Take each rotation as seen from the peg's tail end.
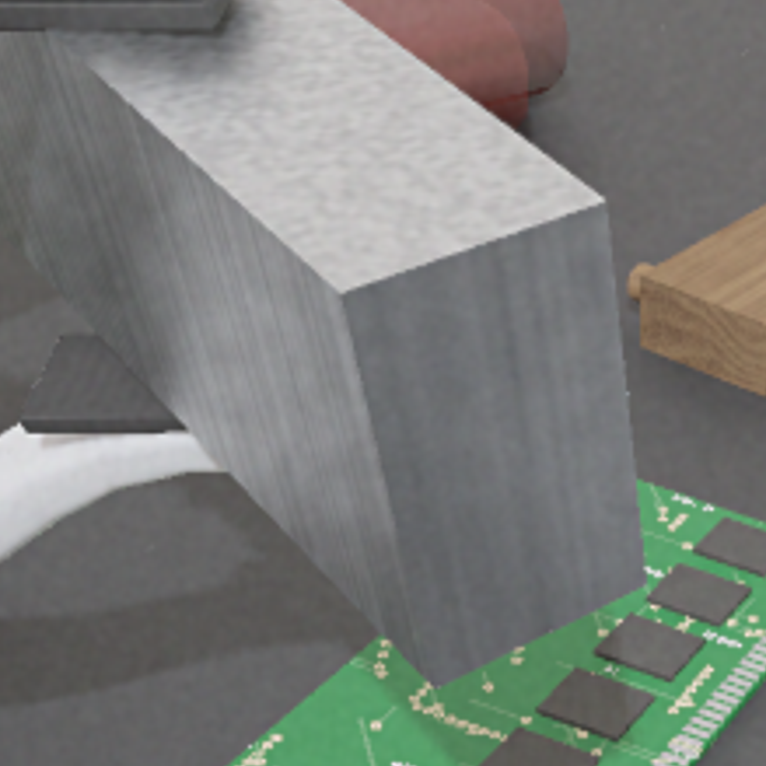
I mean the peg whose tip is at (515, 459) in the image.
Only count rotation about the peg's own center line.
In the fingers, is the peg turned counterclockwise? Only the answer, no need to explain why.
Yes
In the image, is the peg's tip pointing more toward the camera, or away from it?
Toward
